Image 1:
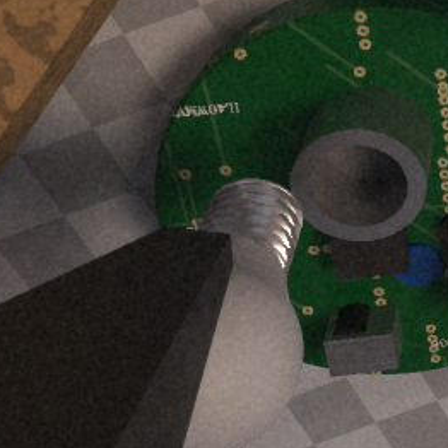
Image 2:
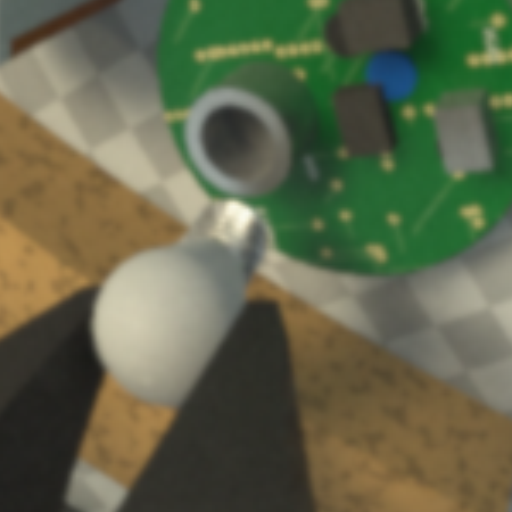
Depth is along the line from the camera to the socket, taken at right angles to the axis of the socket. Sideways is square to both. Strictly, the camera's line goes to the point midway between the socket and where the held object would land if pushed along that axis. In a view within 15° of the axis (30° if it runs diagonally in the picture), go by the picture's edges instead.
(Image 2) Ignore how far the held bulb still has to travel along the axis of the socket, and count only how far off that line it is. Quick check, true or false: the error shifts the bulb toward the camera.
False

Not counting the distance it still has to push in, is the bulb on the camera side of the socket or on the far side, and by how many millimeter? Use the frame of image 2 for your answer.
On the far side, 7.9 mm.

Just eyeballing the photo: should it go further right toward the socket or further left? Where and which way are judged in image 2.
It should go further left.

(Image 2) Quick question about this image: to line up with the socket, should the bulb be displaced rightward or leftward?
It should be displaced leftward.

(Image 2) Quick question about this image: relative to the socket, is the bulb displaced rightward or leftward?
It's displaced rightward.

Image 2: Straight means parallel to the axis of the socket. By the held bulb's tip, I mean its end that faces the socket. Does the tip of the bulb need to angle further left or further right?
Further right

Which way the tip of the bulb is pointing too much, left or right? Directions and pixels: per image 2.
It points too much to the left.
